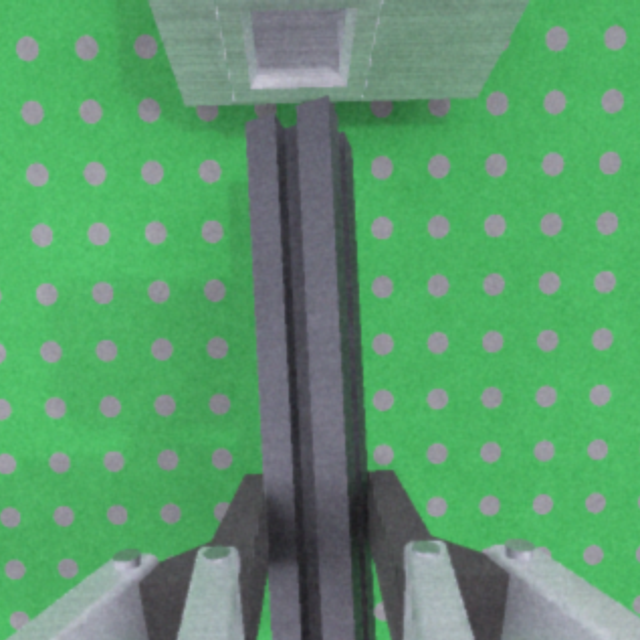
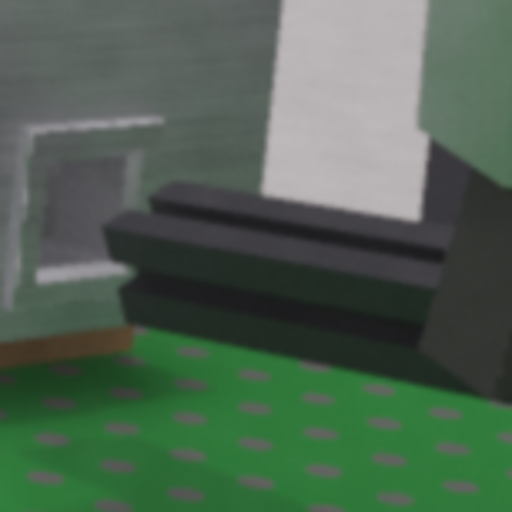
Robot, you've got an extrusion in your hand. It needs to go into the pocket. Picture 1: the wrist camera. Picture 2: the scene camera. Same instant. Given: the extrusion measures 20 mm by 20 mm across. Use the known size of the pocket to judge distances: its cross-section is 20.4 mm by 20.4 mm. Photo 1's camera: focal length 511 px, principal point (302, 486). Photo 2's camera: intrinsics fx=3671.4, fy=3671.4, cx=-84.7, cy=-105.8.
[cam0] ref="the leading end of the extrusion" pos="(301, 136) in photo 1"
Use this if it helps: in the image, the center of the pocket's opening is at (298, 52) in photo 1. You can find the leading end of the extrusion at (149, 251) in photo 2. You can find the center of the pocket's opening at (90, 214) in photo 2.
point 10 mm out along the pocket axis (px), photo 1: (300, 99)
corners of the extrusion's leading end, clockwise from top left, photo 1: (244, 122), (328, 95), (352, 149), (279, 170)
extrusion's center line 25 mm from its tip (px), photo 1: (306, 241)
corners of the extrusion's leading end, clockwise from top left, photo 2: (100, 226), (173, 179), (197, 276), (125, 324)
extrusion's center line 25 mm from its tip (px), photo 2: (249, 270)
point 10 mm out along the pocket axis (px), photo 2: (127, 227)
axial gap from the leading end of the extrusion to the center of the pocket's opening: 16.4 mm
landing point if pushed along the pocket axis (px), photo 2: (88, 230)
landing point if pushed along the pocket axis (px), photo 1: (299, 62)

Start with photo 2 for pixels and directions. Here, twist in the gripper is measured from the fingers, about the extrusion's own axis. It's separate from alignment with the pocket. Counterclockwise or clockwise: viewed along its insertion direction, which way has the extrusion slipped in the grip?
It has slipped counterclockwise in the grip.

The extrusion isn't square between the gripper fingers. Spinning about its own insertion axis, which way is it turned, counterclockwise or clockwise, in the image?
counterclockwise

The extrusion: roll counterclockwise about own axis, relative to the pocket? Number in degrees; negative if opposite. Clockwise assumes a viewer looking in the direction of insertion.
+21.0

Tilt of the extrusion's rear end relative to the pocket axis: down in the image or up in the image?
up

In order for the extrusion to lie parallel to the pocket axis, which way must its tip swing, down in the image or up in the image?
up
